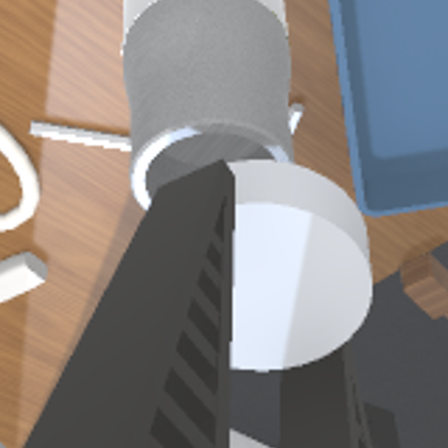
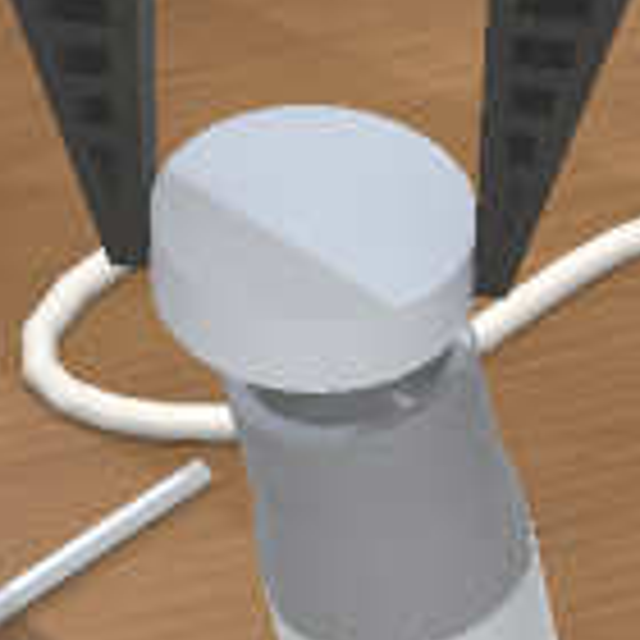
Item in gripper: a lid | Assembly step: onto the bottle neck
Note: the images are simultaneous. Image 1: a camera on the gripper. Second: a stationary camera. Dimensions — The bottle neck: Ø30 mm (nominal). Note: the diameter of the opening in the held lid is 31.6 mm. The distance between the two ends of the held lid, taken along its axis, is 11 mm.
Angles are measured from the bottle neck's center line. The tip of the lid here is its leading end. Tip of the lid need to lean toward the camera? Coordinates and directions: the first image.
Yes

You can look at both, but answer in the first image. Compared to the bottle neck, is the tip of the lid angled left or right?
Right.

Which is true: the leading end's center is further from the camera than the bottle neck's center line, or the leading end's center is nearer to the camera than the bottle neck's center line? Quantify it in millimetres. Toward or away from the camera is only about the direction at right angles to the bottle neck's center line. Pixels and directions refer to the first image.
nearer, 4.1 mm
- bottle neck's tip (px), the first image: (213, 181)
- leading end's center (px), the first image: (260, 246)
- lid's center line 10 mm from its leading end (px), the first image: (259, 287)
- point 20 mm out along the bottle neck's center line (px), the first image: (218, 268)
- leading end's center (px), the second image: (314, 282)
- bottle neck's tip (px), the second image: (348, 354)
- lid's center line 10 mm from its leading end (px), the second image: (315, 218)
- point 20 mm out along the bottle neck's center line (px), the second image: (317, 228)
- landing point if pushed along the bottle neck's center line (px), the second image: (345, 402)
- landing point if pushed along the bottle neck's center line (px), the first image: (252, 162)
